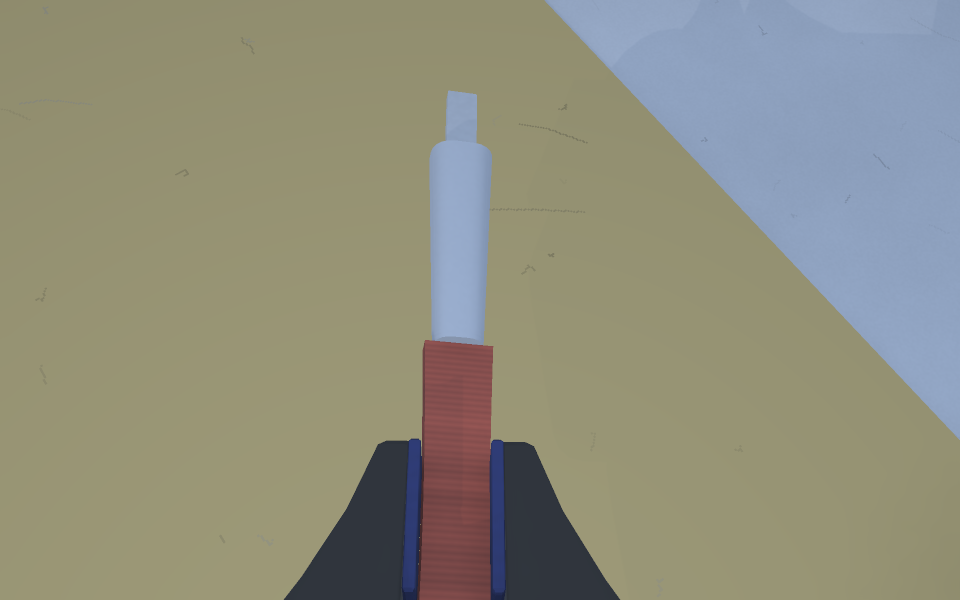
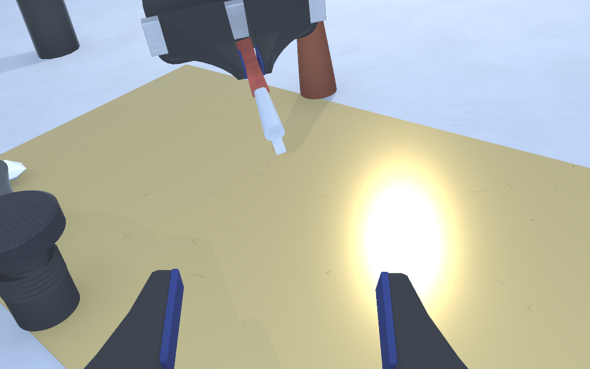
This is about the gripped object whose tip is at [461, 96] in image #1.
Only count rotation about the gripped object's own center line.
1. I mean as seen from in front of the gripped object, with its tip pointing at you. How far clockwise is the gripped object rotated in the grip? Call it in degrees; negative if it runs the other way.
-8
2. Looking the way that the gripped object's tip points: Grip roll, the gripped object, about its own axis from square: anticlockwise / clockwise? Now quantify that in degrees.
Clockwise, 8°
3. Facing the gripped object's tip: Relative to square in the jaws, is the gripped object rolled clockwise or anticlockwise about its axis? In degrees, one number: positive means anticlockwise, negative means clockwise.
8
